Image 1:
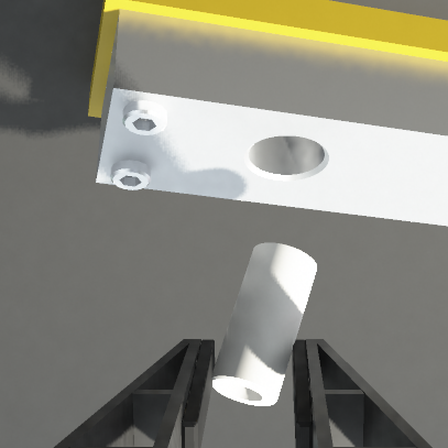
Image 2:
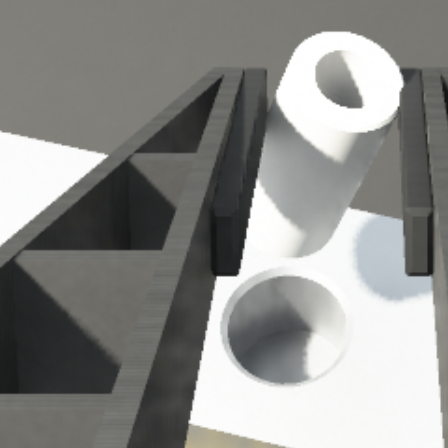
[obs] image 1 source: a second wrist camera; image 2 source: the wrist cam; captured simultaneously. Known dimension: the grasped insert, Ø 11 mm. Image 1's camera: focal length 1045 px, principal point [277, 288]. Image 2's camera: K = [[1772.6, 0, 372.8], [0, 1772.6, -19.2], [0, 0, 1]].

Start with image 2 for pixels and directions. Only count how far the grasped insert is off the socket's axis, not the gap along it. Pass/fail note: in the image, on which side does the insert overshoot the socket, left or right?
Right
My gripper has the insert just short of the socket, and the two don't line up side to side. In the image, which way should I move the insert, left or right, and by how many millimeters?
Left, 0.7 mm
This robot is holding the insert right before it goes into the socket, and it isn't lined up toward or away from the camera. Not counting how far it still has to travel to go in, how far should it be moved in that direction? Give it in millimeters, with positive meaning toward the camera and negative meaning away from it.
+4.4 mm
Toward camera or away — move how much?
4.4 mm toward the camera.
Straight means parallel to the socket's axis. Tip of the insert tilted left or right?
Left
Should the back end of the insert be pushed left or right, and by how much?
Left, 16°
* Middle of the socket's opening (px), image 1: [286, 159]
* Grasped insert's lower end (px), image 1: [284, 259]
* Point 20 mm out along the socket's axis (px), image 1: [287, 266]
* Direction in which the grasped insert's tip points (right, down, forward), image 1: [0.28, -0.88, 0.39]
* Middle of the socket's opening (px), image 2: [287, 325]
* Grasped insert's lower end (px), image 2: [284, 210]
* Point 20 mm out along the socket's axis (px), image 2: [279, 231]
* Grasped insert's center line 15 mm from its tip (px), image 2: [323, 131]
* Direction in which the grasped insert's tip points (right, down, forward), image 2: [-0.28, 0.59, 0.75]
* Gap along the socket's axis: 16.6 mm
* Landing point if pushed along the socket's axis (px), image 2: [291, 288]
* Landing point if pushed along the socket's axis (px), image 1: [284, 172]
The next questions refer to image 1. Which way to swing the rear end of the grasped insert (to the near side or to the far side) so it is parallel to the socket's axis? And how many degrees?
0 degrees
